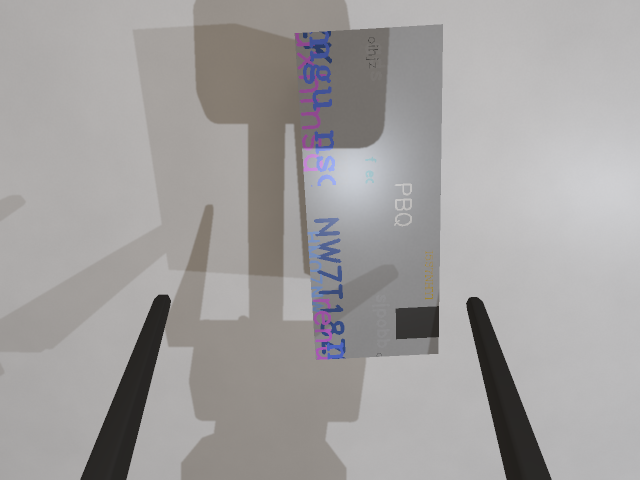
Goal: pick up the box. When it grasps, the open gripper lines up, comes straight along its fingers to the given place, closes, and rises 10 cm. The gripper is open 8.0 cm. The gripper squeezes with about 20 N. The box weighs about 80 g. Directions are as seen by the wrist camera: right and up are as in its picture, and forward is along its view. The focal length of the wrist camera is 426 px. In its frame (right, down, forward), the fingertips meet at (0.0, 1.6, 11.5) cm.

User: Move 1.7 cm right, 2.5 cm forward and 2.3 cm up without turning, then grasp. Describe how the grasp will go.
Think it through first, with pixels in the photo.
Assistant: Open fingertips: (250, 218) and (494, 220)
Their height above the table: 7.0 cm
Way in: clear.
The fingers overlap it by 1.3 cm from their tips.
Width at the pads: 4.0 cm
Once gripped, the pads press on it about 5° from head-on.
Weight: about 80 g
Center of mass: (361, 190)
The pads can hold that.
Answer: It's held firmly, and lifts cleanly.

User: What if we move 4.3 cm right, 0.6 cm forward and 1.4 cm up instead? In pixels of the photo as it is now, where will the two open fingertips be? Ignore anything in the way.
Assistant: (329, 244) and (612, 246)

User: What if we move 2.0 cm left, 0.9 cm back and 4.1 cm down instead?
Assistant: (74, 467) and (398, 470)

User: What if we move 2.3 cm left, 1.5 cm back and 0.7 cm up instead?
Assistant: (48, 275) and (392, 278)

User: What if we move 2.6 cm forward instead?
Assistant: (197, 287) and (439, 289)

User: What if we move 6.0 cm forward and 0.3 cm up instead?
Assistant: (221, 269) and (416, 271)

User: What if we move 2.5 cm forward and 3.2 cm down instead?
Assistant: (196, 386) and (441, 388)

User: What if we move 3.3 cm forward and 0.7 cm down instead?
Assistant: (203, 305) and (434, 307)
